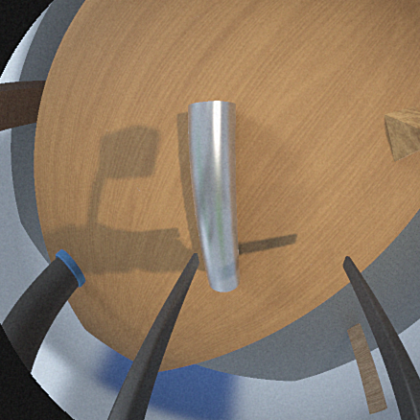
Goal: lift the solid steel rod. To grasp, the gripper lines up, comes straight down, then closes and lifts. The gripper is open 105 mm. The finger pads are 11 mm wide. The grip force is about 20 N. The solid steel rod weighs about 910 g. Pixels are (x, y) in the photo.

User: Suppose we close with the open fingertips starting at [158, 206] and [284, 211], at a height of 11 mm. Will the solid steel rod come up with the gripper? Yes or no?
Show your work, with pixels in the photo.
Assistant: Way in: clear.
The fingers overlap it by 20 mm from their tips.
Width at the pads: 31 mm
Once gripped, the pads press on it head-on.
Weight: about 910 g
Center of mass: [215, 210], 1 mm horizontally from the middle of where it's gripped
The pads can hold that.
Answer: Yes
